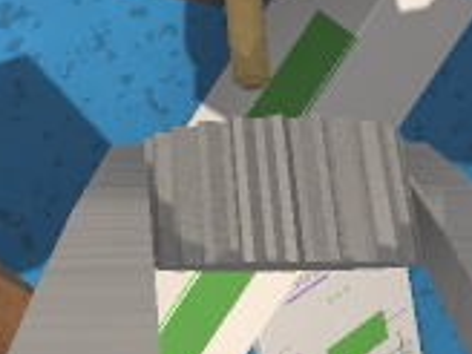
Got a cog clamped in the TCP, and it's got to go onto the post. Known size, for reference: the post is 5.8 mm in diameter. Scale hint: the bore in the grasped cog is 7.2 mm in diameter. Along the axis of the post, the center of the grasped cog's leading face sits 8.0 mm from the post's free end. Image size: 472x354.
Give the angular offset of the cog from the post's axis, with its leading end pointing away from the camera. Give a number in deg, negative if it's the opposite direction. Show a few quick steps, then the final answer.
If it were straight, the cog would be seen about 81° from end-on
It's seen about 81° from end-on
Its rear end leans 81 - 81 = 0°
=> 0
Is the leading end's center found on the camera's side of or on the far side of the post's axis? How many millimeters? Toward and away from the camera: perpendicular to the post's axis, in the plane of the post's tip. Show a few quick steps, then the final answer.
Leading end at [268, 140], post at [252, 87]
Gap along the axis ≈ 8.0 mm
Pushed straight on, it lands at [262, 82]
Its miss has a component of 4.8 px towards the camera
Scale that way ≈ 1.58 px/mm
Offset = 4.8 / 1.58 = 3.0 mm
=> camera's side, 3.0 mm
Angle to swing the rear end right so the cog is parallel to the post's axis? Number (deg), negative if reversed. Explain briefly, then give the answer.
Leading end at [268, 140]
10 mm back along its center line: [277, 218]
If it were straight, that would be at [277, 218]
The difference has a component of 0.1 px left
At about 7.51 px/mm, that's 0.1 / 7.51 = 0.0 mm
Its rear end leans asin(0.0 / 10) = 0° that way
=> 0
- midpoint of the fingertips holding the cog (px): [265, 162]
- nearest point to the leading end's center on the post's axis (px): [258, 144]
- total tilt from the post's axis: 0°
